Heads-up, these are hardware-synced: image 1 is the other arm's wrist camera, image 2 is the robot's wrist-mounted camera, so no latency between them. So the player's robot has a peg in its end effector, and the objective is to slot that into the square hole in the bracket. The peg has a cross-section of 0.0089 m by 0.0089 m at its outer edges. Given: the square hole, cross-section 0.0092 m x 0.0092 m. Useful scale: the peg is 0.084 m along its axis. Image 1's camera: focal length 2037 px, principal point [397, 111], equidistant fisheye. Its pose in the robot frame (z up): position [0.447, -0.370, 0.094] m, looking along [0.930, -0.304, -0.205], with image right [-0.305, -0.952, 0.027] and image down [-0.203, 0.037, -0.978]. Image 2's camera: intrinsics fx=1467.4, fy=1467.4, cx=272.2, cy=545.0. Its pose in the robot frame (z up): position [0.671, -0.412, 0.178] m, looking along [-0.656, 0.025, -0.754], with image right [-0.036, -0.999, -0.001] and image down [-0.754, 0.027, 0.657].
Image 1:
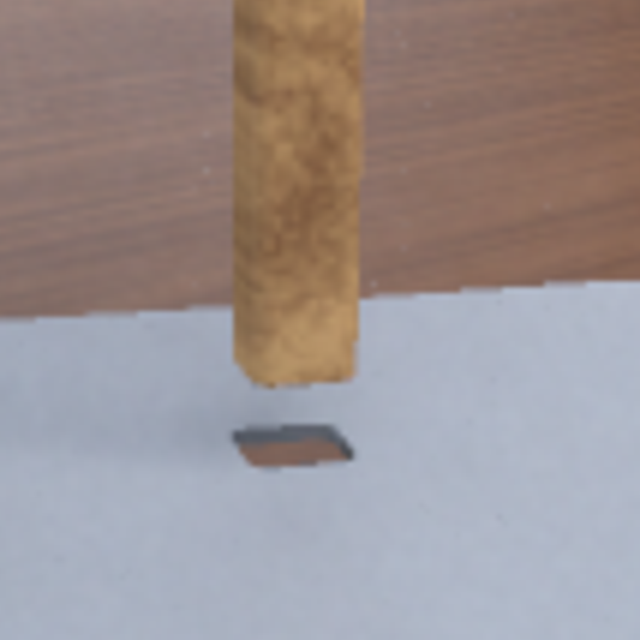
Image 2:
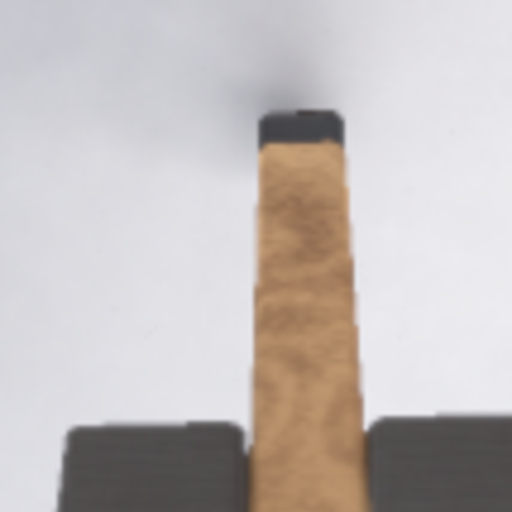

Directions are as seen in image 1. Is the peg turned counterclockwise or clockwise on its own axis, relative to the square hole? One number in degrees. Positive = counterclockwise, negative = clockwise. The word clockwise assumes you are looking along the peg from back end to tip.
0.0
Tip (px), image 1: [293, 367]
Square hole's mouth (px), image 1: [292, 445]
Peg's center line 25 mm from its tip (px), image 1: [297, 67]
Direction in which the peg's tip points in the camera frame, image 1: [-0.02, 0.98, 0.21]
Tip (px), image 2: [302, 182]
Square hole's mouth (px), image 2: [301, 152]
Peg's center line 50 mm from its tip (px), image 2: [308, 485]
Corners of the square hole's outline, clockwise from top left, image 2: [256, 112], [345, 109], [345, 190], [260, 193]
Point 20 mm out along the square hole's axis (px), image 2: [304, 246]
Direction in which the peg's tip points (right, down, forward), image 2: [0.01, -0.66, 0.75]
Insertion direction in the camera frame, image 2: [0.00, -0.66, 0.75]
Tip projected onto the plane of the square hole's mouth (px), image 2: [301, 152]
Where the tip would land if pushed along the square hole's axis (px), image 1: [292, 445]
